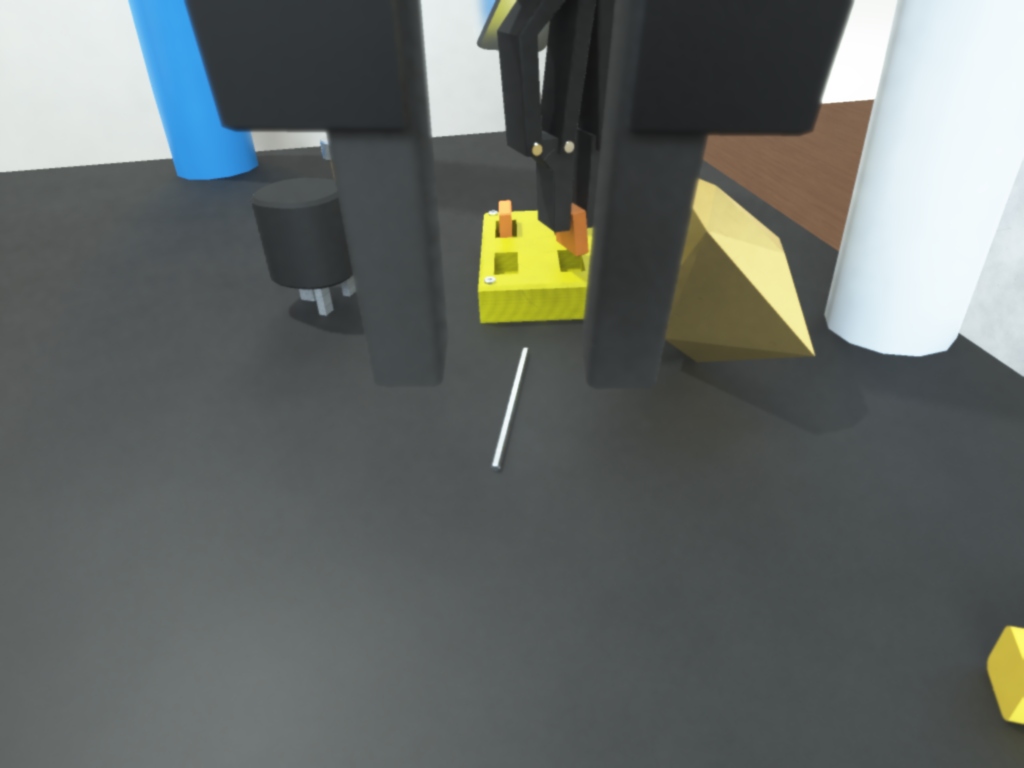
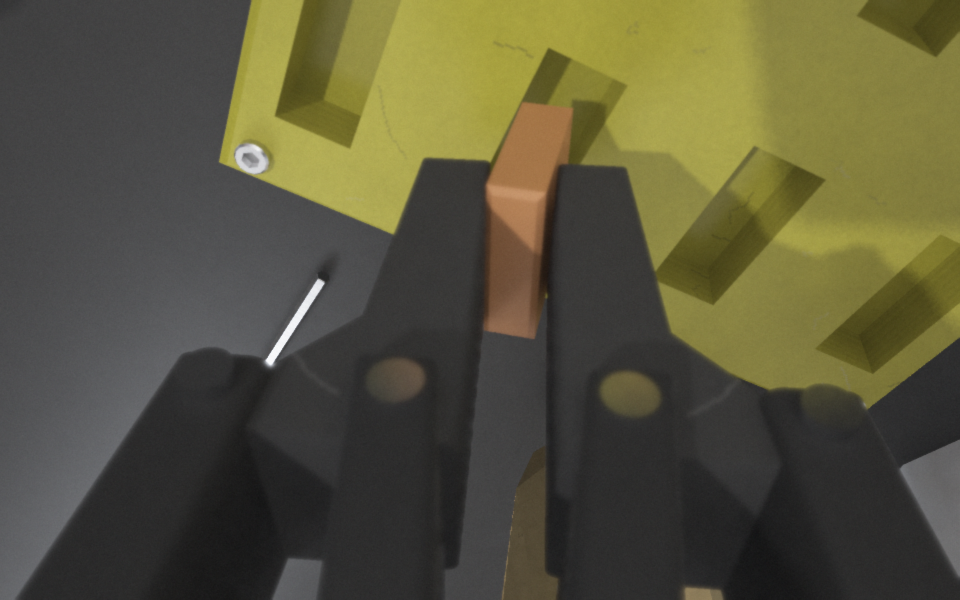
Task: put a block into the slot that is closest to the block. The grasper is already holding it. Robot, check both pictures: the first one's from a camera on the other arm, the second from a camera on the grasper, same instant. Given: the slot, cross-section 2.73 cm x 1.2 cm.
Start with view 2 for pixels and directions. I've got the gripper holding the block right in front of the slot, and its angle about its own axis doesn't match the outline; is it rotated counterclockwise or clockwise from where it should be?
It's rotated 22.3° counterclockwise from where it should be.
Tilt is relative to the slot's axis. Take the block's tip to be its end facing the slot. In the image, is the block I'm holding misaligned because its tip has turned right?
Yes
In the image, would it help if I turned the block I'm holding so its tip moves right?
No
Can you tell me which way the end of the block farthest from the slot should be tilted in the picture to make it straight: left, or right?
Right
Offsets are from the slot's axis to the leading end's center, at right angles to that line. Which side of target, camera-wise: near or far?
Far.
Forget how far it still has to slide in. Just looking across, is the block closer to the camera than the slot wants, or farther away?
farther away
